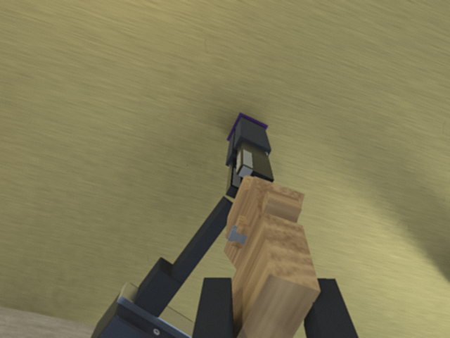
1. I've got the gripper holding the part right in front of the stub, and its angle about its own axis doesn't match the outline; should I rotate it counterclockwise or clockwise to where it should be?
Rotate it 6° clockwise.
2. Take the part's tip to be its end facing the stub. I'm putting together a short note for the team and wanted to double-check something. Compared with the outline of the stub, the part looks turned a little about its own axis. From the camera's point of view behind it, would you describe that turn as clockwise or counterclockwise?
Counterclockwise
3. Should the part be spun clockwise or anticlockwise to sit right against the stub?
clockwise
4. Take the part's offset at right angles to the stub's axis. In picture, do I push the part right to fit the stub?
No
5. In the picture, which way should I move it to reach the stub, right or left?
left
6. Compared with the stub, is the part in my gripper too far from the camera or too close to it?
It's too far from the camera.
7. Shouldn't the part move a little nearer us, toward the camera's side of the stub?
Yes
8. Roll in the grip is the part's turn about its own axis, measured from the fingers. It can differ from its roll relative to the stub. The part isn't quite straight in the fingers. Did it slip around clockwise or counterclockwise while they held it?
It slipped around clockwise, 22 degrees.
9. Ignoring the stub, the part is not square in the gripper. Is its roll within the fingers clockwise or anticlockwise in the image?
Clockwise
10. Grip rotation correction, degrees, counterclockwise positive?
+22°
